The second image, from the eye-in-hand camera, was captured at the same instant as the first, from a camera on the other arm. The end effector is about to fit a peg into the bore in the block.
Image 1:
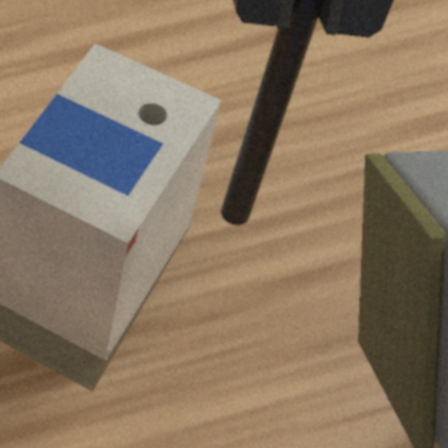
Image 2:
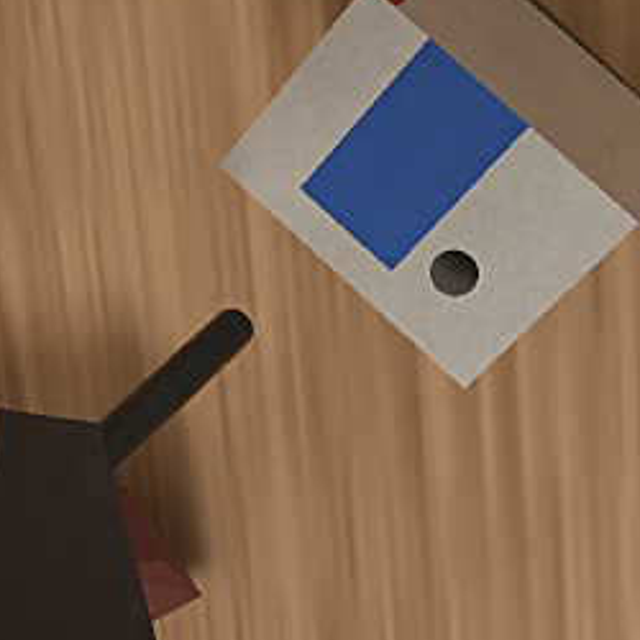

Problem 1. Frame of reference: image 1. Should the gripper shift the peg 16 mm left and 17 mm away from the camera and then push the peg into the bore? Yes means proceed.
Yes. It's already straight, so go ahead.
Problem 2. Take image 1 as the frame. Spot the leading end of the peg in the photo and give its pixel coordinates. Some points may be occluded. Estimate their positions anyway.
x=235, y=213
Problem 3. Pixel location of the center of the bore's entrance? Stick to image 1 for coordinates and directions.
x=152, y=114
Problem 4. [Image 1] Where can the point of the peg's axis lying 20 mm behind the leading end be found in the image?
x=262, y=131
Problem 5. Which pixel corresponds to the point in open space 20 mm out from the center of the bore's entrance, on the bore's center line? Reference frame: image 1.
x=168, y=30
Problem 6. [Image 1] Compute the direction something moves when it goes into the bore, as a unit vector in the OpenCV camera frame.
[-0.02, 0.66, 0.75]
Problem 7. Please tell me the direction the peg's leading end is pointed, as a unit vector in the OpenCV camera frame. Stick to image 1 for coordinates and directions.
[-0.04, 0.65, 0.75]
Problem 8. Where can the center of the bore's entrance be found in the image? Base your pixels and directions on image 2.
x=454, y=273
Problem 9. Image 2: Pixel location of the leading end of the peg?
x=233, y=328
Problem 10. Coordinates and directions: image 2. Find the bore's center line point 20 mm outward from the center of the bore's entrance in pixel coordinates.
x=400, y=337
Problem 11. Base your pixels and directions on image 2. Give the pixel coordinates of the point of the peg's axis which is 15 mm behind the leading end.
x=179, y=379
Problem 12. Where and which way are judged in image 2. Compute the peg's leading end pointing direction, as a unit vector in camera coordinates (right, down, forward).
[0.47, -0.39, 0.79]
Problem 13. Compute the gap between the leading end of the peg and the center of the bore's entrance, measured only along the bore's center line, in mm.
2
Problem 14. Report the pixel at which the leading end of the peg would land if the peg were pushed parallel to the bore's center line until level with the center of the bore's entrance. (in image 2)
x=239, y=322
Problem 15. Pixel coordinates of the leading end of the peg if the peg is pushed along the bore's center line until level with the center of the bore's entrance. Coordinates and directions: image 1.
x=233, y=220
